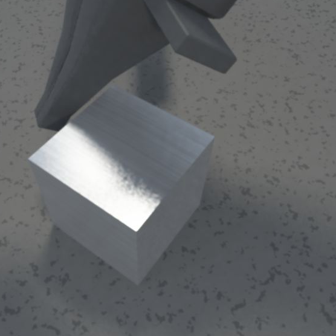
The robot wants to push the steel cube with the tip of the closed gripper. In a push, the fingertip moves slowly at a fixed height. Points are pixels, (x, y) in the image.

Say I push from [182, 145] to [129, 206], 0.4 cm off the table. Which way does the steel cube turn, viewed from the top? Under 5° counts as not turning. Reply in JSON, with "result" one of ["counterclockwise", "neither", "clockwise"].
{"result": "neither"}
